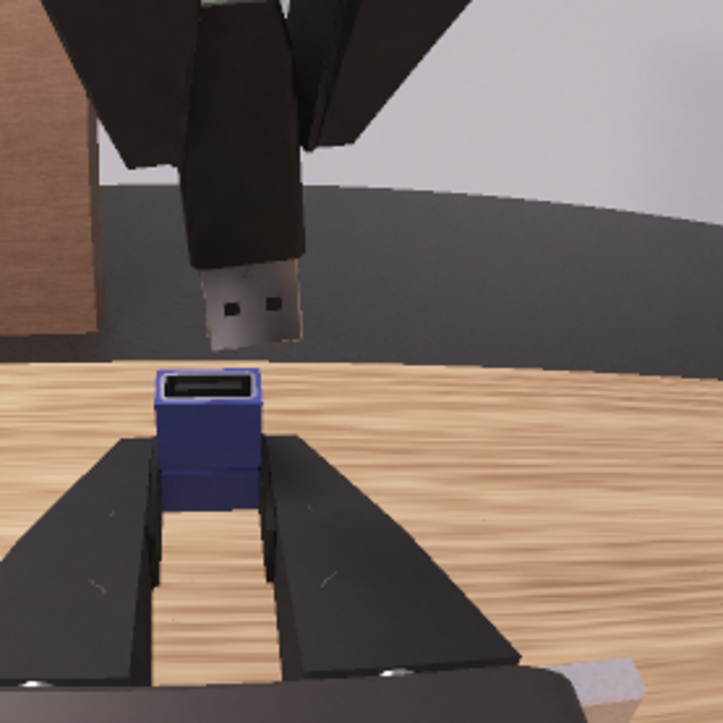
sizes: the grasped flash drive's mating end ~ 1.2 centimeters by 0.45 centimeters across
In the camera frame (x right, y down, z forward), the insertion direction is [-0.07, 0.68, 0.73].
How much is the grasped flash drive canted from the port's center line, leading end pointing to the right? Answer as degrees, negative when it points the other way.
7
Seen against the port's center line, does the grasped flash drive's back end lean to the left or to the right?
Left
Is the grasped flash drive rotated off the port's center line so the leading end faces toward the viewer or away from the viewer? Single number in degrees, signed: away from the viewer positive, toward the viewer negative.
-9
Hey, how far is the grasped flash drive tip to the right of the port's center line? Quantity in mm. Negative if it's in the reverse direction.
6.3
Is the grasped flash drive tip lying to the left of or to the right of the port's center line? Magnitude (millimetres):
6.3 mm right
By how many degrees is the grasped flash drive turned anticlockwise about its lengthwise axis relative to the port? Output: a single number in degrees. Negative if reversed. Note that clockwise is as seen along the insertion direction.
3
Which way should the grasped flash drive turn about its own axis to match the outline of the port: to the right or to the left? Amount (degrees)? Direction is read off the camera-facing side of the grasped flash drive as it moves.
3° left
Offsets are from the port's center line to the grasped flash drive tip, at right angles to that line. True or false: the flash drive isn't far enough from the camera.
True
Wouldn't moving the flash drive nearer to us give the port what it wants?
No
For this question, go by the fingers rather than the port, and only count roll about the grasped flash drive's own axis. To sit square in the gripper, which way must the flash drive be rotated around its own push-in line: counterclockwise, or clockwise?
It must be rotated counterclockwise, by 19 degrees.
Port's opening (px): (208, 385)
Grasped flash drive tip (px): (255, 338)
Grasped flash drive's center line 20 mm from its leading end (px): (240, 192)
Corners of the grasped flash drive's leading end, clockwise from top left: (208, 336), (297, 324), (303, 340), (210, 352)
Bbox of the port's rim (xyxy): [164, 374, 252, 398]
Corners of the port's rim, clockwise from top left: (165, 375), (250, 374), (252, 396), (164, 398)
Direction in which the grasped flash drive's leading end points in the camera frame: [0.05, 0.78, 0.63]
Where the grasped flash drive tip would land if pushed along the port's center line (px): (252, 405)
